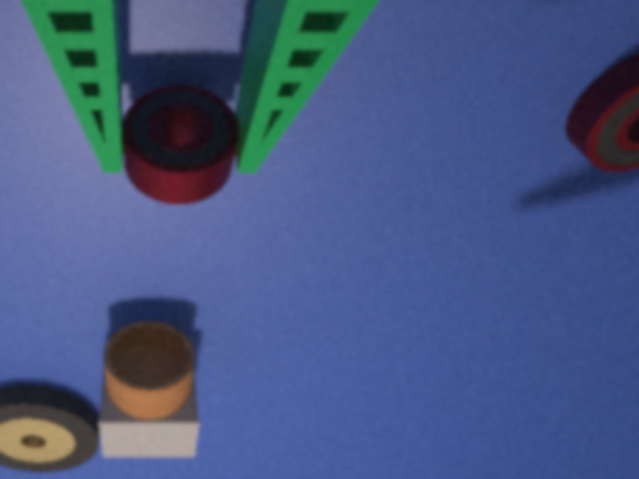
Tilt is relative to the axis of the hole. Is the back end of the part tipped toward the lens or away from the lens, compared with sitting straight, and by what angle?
Toward the lens, 18°

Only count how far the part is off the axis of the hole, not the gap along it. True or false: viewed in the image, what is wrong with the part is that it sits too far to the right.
True
